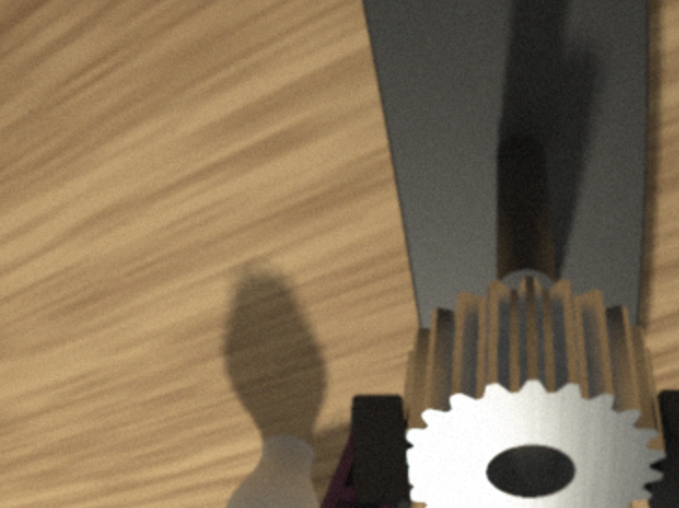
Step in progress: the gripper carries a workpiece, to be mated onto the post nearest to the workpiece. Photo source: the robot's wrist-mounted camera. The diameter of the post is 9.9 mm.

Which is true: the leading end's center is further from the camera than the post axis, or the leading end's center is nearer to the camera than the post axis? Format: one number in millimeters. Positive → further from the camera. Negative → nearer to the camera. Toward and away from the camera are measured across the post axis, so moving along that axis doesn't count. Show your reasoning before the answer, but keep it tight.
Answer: Leading end at [529, 369], post at [526, 293]
Gap along the axis ≈ 17.8 mm
Pushed straight on, it lands at [527, 288]
Its miss has a component of 5.0 px nearer to the camera
Scale that way ≈ 4.65 px/mm
Offset = 5.0 / 4.65 = 1.1 mm
Final answer: -1.1
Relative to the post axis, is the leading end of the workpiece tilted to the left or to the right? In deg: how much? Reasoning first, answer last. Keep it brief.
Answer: Leading end at [529, 369]
10 mm back along its center line: [529, 422]
If it were straight, that would be at [529, 422]
The difference has a component of 0.2 px to the right
At about 7.19 px/mm, that's 0.2 / 7.19 = 0.0 mm
Its tail end leans asin(0.0 / 10) = 0° that way
Final answer: 0 deg
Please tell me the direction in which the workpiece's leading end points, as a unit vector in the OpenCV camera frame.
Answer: [0.16, -0.68, 0.71]
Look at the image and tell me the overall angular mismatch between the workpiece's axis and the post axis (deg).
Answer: 0
